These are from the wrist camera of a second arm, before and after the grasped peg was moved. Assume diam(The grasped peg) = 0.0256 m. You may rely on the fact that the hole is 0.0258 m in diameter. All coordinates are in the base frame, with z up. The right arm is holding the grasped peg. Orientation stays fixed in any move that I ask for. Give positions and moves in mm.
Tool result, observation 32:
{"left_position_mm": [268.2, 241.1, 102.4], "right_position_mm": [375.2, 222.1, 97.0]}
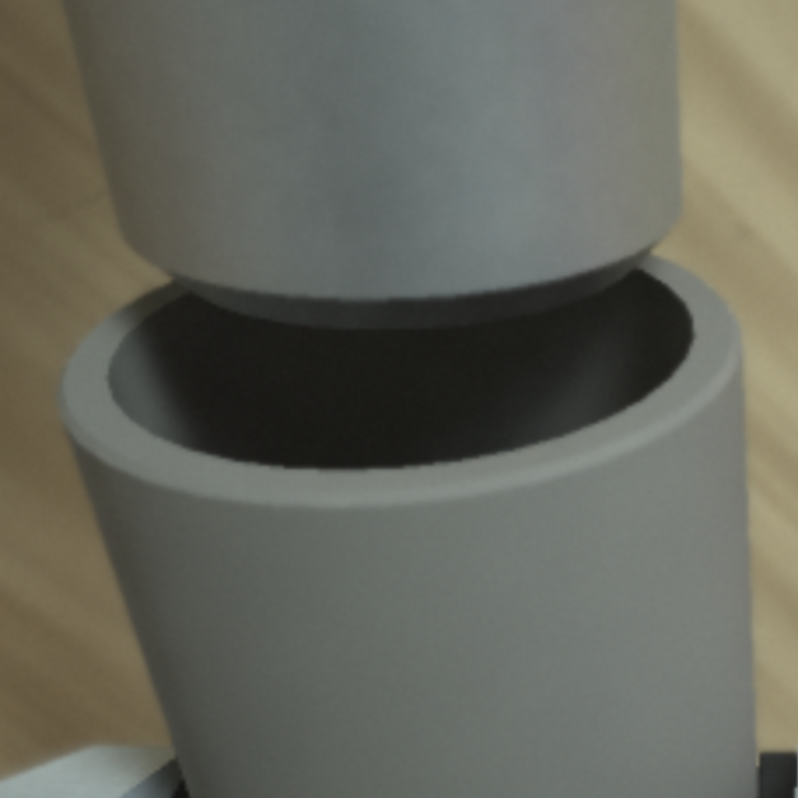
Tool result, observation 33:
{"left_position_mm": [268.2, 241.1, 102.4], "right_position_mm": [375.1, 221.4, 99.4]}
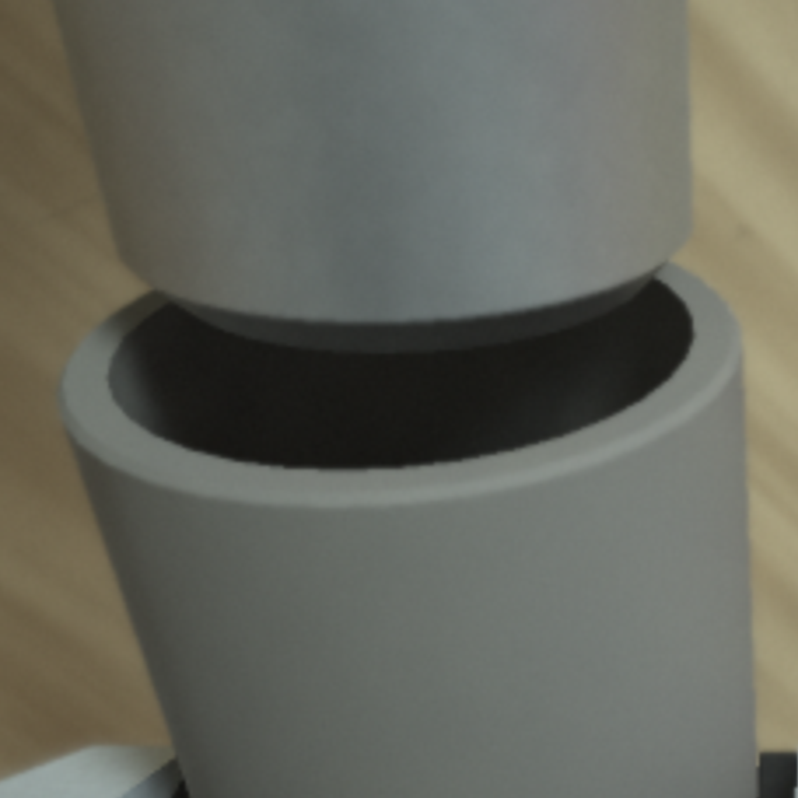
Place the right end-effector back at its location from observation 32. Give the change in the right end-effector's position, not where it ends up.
[0.1, 0.7, -2.4]

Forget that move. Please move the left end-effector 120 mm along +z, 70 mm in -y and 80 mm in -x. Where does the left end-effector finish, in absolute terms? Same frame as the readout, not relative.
[188.2, 171.1, 222.4]
